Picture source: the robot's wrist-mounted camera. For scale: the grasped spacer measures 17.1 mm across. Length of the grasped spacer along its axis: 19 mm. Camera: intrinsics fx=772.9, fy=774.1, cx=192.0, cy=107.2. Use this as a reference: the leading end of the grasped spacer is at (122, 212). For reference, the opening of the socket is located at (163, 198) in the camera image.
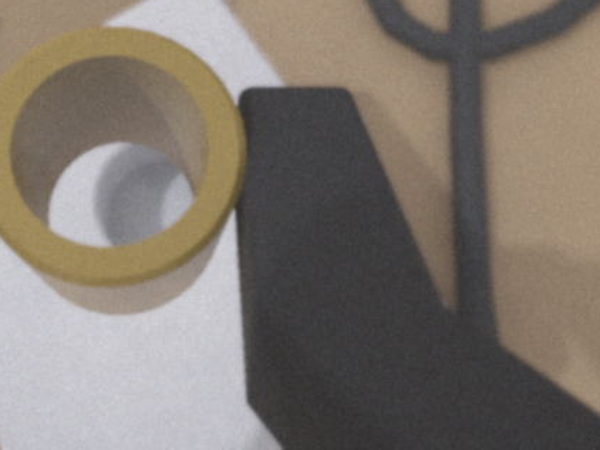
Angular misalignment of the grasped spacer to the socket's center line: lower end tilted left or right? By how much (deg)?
2° left

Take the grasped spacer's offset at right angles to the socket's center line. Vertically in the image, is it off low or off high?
Low

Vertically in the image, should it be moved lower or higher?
Higher
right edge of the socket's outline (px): (231, 198)
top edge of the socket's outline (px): (164, 134)
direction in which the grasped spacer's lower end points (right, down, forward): [-0.05, 0.34, 0.94]
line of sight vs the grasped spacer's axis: 12°

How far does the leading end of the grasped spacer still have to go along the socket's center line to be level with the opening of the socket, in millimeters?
Hard to tell when looking along the axis: probably 27 to 39 mm. A side view would help.
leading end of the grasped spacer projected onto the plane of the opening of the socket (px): (143, 269)
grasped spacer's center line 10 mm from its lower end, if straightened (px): (111, 183)
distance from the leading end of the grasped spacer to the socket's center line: 9.5 mm
